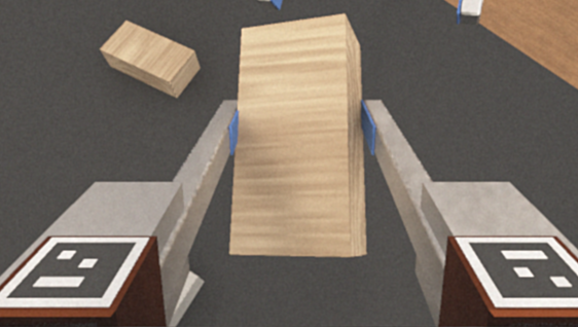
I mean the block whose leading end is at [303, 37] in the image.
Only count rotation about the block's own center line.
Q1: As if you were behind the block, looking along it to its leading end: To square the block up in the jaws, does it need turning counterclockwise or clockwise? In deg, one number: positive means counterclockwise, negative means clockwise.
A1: -18

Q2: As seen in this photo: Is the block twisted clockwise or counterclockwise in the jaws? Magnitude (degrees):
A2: counterclockwise, 18°

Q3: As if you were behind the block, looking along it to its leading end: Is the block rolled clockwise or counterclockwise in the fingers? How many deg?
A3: counterclockwise, 18°

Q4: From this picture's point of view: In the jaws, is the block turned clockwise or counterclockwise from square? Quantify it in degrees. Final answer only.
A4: counterclockwise, 18°
